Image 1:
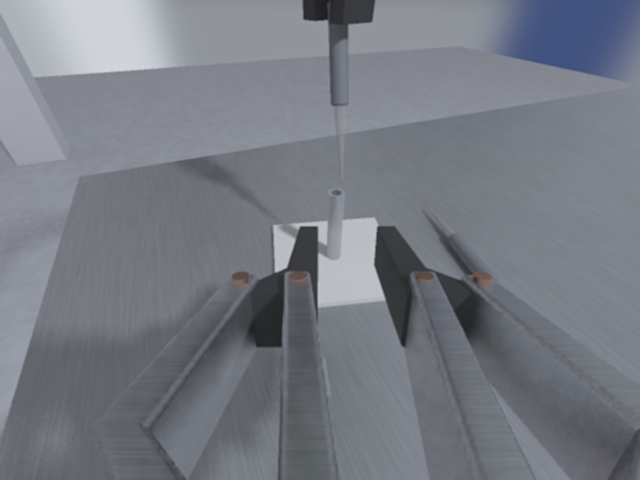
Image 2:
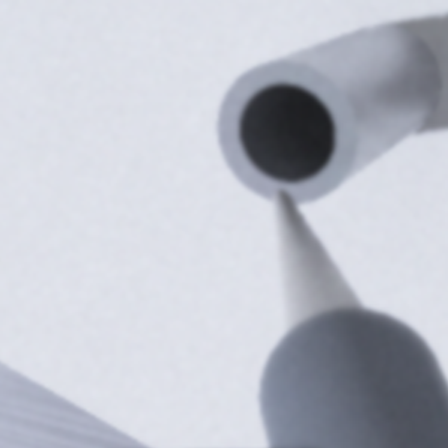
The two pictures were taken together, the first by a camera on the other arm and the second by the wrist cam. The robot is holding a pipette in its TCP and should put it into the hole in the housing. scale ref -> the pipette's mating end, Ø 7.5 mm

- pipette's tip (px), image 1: (341, 181)
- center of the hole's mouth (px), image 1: (336, 192)
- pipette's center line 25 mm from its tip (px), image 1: (340, 143)
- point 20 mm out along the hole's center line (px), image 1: (337, 166)
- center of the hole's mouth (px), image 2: (287, 133)
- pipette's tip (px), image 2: (281, 199)
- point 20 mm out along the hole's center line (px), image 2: (240, 158)
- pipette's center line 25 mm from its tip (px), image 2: (313, 288)
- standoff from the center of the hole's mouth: 7 mm
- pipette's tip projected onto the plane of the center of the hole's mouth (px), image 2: (296, 188)
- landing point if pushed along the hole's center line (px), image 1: (340, 190)

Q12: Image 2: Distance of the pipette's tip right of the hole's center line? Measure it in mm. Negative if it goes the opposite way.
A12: 0

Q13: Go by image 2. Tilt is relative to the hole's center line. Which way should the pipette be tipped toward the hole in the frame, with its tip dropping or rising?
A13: dropping

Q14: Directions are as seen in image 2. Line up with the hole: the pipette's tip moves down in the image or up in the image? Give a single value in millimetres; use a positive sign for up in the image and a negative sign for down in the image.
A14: +4

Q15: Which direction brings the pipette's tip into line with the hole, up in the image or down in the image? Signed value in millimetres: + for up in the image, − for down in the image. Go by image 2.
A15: +4

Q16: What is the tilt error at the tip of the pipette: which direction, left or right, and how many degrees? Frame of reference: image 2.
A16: Left, 14°

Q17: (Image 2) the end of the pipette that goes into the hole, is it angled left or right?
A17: left

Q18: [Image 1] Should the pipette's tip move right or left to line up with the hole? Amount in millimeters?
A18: 3 mm left

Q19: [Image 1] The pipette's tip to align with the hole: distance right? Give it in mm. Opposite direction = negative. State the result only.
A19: -3

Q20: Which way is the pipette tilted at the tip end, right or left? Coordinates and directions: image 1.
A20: Right

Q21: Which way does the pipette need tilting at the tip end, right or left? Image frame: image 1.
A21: Left

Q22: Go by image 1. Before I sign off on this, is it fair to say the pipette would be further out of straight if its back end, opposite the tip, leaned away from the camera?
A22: Yes
